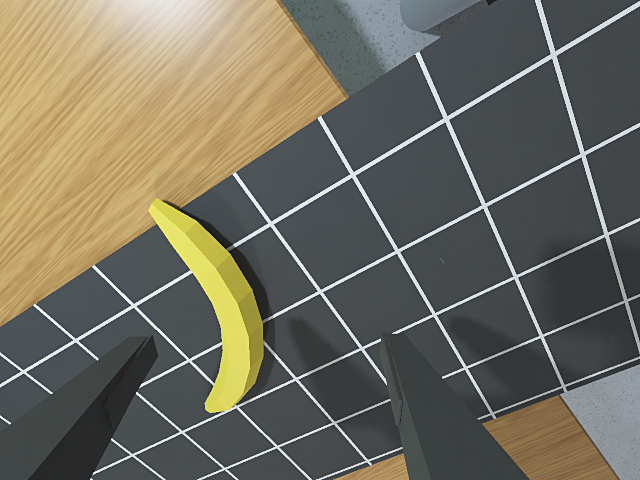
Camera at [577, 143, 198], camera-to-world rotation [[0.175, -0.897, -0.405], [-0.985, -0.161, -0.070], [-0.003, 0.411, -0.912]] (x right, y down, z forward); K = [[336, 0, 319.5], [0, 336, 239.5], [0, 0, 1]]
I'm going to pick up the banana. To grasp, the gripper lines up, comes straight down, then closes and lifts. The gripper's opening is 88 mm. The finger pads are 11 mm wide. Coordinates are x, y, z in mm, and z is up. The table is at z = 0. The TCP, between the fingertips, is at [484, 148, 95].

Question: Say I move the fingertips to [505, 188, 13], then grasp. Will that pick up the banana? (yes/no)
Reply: no

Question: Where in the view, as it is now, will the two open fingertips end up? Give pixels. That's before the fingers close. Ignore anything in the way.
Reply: [147, 208] and [299, 206]

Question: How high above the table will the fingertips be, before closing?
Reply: 13 mm

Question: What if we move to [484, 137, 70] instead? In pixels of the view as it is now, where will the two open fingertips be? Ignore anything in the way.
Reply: [203, 310] and [394, 308]

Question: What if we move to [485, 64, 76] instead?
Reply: [358, 339] and [551, 336]

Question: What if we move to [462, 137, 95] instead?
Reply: [181, 388] and [391, 386]

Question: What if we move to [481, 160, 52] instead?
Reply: [168, 287] and [341, 285]
